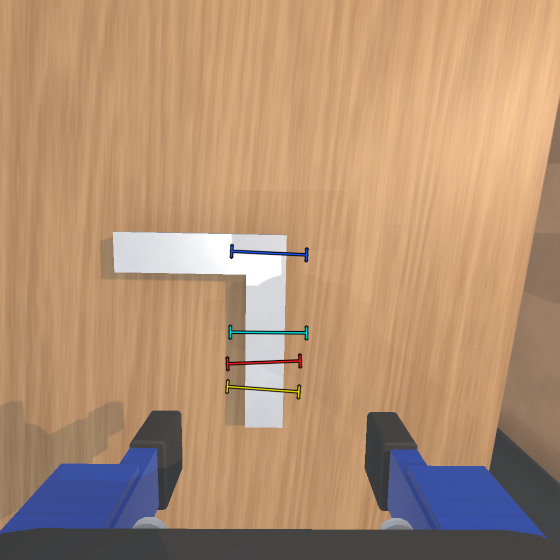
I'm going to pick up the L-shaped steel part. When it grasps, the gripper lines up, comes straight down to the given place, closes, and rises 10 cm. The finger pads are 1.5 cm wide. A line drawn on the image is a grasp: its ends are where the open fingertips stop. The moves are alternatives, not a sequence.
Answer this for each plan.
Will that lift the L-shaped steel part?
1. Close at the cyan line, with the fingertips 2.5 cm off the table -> No.
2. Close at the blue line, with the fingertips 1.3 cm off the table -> No.
